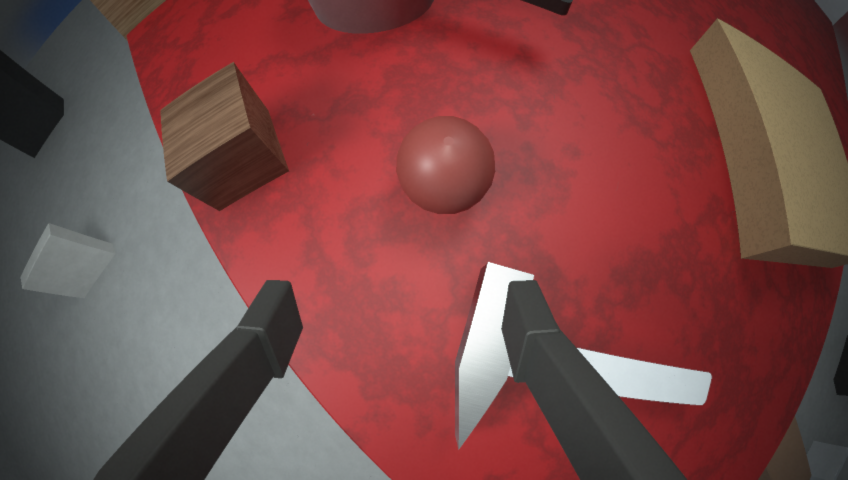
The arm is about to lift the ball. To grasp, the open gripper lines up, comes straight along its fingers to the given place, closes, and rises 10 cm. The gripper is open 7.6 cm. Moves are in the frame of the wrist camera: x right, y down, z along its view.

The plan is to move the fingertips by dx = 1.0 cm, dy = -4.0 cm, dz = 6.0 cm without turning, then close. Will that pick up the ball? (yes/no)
no

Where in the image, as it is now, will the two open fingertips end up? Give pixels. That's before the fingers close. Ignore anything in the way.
(354, 210) and (496, 209)

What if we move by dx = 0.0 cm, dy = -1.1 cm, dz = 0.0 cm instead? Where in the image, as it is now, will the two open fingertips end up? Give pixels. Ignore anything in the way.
(296, 277) and (505, 277)

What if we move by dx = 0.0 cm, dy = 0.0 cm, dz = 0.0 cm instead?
(297, 306) and (504, 307)
